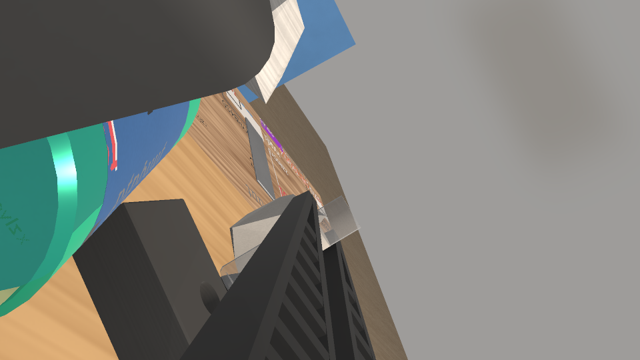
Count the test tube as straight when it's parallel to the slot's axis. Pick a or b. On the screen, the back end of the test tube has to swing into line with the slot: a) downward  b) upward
a
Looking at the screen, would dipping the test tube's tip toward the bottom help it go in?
No
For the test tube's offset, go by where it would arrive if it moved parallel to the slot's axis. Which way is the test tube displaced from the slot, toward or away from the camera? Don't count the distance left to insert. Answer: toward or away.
toward
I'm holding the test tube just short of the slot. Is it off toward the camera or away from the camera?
It's off toward the camera.
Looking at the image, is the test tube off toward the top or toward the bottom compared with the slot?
It's off toward the top of the image.
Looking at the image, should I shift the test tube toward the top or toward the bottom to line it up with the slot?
Shift it toward the bottom of the image.
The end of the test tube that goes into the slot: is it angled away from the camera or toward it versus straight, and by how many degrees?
Toward the camera, 6.9°
